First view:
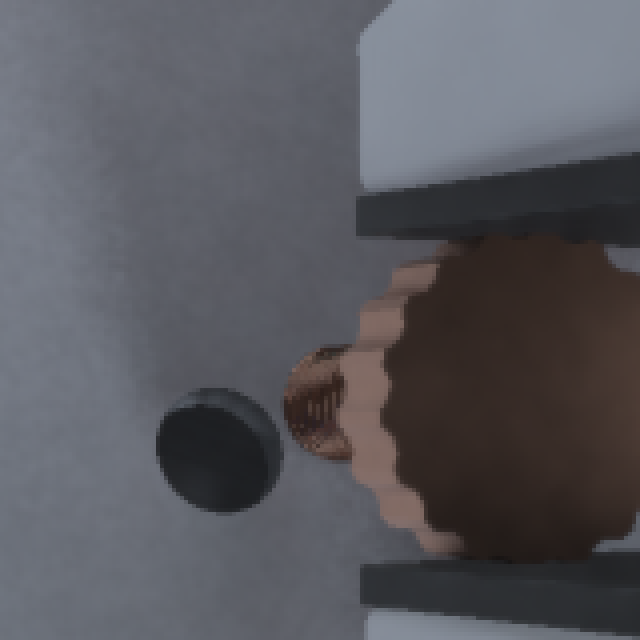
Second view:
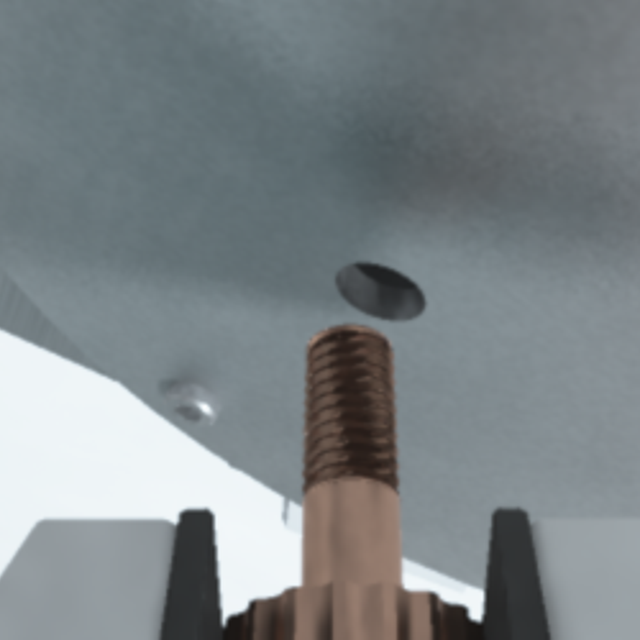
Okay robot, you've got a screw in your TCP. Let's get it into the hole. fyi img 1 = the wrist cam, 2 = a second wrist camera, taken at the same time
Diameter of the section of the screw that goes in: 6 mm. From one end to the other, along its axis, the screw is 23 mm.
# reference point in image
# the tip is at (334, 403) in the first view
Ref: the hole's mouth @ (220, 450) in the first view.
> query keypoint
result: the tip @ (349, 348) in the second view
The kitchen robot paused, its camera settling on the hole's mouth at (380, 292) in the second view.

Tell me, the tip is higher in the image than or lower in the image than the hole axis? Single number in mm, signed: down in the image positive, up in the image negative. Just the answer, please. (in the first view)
-0.6

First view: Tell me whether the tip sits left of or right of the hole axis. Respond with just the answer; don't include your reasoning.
Right

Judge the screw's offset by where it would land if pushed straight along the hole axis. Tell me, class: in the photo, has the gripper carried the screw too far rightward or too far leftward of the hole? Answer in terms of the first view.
It has carried it too far rightward.

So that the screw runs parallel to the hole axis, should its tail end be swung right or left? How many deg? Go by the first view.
Left, 5°

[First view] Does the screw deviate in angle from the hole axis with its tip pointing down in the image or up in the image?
Up

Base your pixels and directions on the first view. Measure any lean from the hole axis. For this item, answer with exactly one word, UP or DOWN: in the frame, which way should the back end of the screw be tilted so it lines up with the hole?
UP
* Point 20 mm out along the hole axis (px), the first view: (333, 323)
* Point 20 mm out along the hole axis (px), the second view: (291, 559)
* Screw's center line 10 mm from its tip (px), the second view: (350, 493)
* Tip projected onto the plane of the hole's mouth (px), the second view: (379, 260)
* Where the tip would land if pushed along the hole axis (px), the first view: (292, 445)

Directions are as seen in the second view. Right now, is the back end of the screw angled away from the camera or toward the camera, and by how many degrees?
Toward the camera, 6 degrees

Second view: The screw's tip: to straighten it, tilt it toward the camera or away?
Toward, by 6°.
